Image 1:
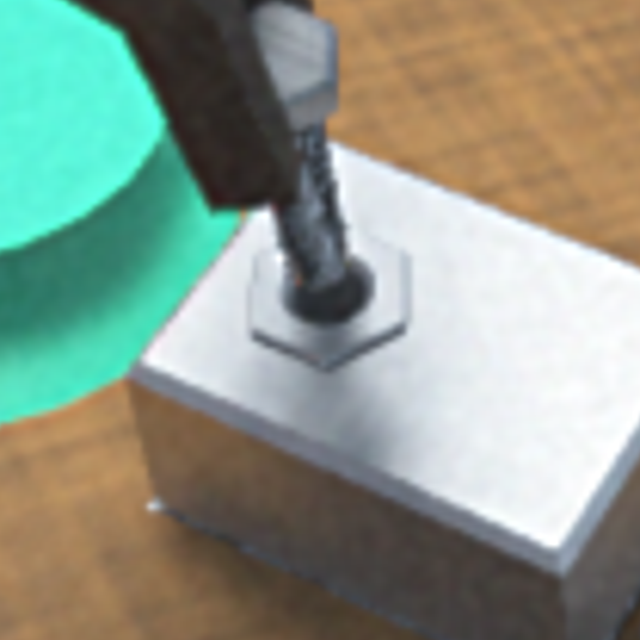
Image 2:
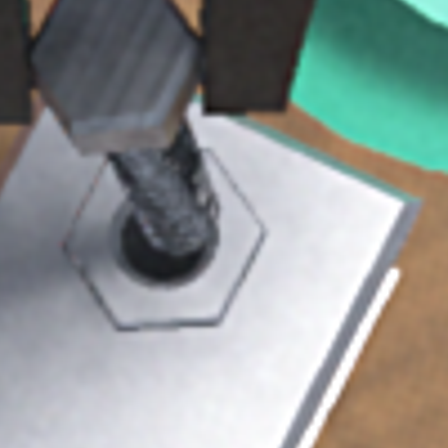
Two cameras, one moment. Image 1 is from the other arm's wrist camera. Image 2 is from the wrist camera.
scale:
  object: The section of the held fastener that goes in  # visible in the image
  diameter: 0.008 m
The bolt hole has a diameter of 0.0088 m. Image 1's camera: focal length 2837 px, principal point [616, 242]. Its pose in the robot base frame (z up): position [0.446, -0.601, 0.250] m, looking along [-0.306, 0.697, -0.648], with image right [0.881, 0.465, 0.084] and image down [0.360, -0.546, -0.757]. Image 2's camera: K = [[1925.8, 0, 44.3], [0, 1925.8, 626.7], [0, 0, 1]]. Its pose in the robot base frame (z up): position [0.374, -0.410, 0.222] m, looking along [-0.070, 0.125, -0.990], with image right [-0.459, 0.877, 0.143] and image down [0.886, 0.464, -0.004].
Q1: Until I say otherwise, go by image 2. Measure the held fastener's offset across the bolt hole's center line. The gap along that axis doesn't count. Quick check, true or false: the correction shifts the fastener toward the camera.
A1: True
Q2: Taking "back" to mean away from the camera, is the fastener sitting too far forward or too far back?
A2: too far back
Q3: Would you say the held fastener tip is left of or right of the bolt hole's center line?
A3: Right
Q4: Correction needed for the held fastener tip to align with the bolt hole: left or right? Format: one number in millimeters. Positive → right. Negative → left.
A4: -1.6
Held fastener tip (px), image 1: [317, 260]
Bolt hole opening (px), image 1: [328, 288]
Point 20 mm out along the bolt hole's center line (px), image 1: [310, 175]
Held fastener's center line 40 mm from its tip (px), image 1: [274, 64]
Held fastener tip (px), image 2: [180, 215]
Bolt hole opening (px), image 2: [163, 236]
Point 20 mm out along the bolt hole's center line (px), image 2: [166, 168]
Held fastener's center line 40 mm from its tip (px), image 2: [114, 58]
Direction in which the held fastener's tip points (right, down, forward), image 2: [0.20, 0.10, 0.97]
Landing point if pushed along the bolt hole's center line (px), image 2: [180, 225]
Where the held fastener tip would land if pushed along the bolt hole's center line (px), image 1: [320, 277]
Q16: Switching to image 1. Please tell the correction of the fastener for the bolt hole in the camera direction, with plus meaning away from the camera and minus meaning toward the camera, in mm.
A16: -1.8 mm
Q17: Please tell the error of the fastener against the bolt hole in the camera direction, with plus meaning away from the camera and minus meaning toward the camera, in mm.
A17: +1.8 mm
